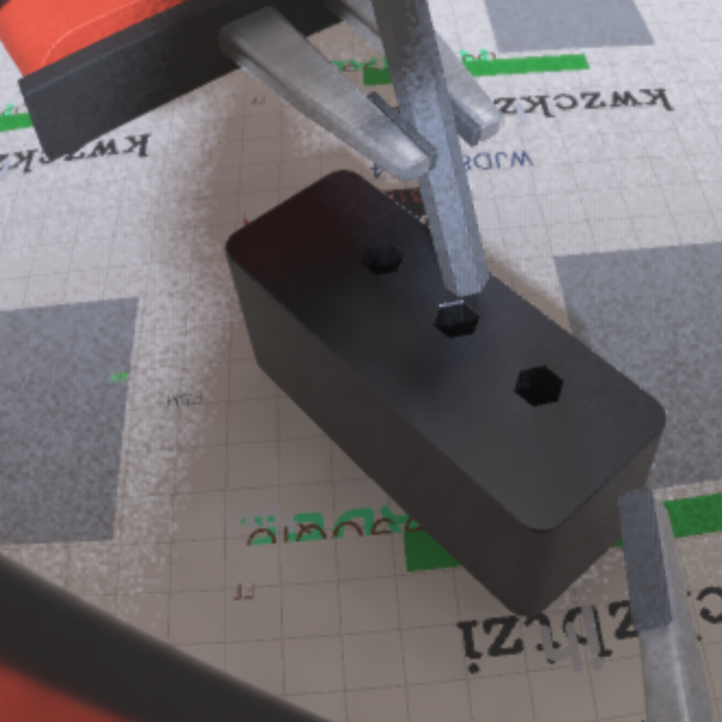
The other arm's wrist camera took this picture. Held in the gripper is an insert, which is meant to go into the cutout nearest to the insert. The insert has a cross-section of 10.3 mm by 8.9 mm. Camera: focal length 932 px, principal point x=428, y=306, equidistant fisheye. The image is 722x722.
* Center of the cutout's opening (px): x=456, y=319
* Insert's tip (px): x=467, y=284
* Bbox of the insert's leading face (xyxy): [449, 272, 486, 296]
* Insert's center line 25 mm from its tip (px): x=446, y=193
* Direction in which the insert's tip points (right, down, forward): [0.21, 0.75, 0.62]
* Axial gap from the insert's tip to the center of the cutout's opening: 5.0 mm
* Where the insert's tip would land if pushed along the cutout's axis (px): x=467, y=298
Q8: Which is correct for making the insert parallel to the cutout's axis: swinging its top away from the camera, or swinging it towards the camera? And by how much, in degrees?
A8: 10 deg towards
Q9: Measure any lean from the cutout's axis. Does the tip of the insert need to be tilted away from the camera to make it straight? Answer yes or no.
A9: yes
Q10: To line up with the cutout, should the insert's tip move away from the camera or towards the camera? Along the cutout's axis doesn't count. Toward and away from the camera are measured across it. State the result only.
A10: Towards
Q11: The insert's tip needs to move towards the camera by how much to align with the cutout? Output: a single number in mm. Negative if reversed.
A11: +6.2
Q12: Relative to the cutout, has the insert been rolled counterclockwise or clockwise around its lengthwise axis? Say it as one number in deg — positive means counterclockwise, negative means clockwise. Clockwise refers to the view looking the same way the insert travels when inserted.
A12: -5
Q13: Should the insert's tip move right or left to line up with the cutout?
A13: Left
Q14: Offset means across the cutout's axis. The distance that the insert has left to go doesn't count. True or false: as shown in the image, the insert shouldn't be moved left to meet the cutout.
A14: False
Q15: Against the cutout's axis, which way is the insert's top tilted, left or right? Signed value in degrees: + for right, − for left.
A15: -10
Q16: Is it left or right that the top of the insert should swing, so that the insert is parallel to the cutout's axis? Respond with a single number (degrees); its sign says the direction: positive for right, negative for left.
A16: +10
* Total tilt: 15 deg
